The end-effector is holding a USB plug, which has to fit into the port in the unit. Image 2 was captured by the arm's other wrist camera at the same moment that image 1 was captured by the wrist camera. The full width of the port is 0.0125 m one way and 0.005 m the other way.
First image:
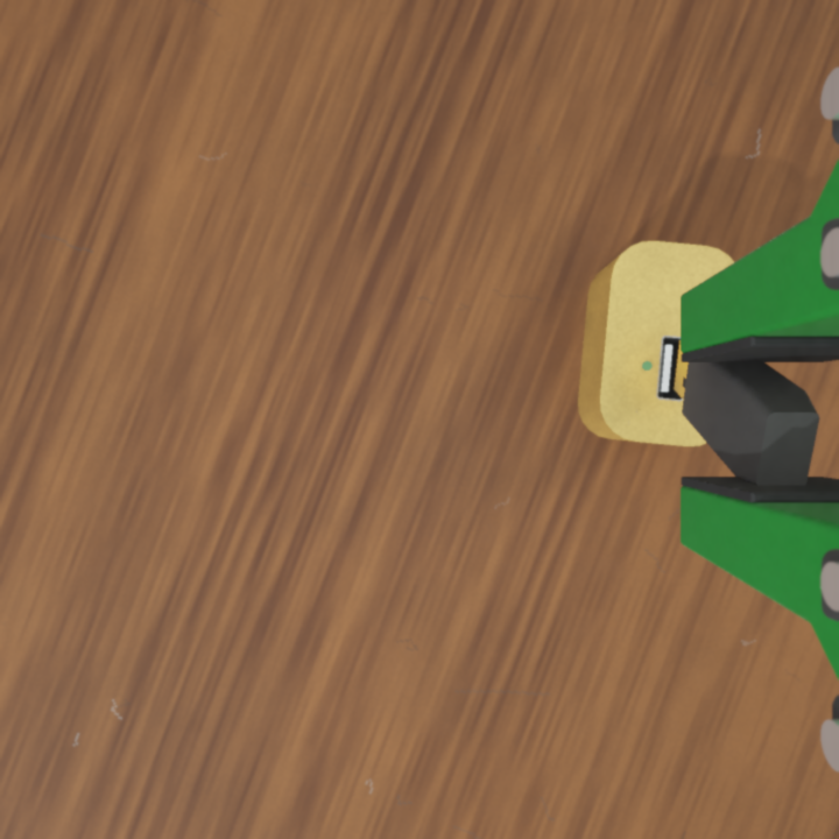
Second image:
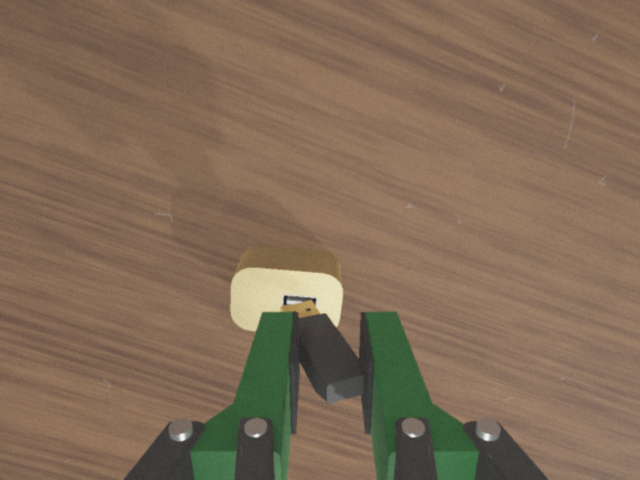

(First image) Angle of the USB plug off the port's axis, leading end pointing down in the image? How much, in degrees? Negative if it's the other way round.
-20

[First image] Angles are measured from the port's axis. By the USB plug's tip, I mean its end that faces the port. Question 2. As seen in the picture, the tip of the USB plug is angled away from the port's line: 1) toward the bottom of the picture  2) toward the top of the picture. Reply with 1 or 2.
2

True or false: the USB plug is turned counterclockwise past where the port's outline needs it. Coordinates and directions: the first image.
True

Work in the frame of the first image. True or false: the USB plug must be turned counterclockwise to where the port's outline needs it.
False

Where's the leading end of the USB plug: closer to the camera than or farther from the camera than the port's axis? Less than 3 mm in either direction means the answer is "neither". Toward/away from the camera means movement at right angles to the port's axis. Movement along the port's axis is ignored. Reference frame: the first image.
neither

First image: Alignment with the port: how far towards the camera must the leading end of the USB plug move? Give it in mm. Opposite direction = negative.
+1.2

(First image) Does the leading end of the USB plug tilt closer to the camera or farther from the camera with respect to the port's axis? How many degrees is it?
Farther, 7°
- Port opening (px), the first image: x=672, y=368
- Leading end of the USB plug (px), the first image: x=688, y=360
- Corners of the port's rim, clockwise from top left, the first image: x=663, y=336, x=687, y=339, x=681, y=400, x=657, y=397
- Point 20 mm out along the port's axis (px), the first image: x=711, y=360
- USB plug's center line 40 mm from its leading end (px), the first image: x=774, y=439
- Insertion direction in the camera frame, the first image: [0.00, 0.00, 1.00]
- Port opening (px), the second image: x=299, y=302
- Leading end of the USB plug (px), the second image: x=296, y=308
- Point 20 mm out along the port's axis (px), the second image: x=297, y=332
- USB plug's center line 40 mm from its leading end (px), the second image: x=339, y=379
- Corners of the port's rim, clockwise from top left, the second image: x=283, y=294, x=317, y=297, x=315, y=309, x=282, y=306
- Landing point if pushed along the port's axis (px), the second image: x=296, y=299
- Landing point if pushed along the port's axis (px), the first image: x=677, y=363
